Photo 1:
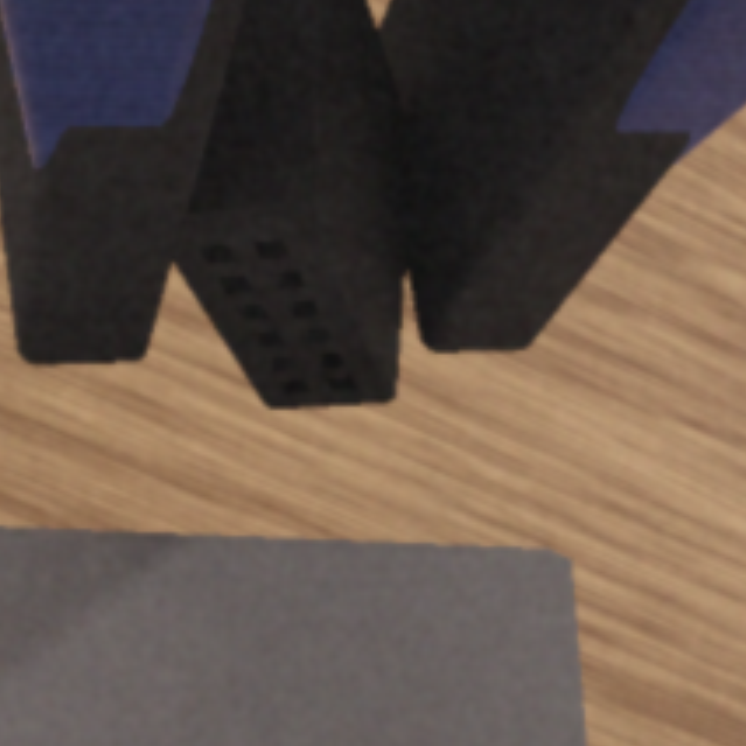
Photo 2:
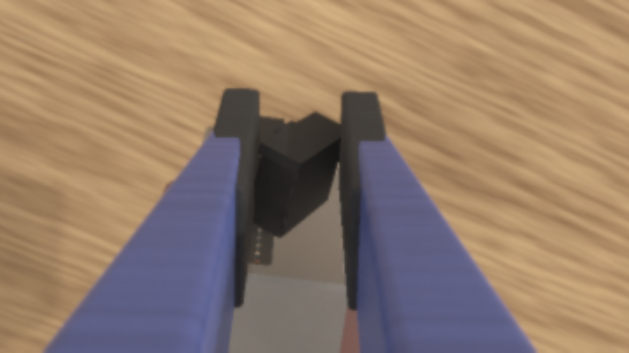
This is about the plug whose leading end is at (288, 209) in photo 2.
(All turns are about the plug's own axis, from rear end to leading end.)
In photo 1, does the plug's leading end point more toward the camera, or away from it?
toward
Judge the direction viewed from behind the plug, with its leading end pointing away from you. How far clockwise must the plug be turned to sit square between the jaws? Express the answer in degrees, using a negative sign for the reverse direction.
-29
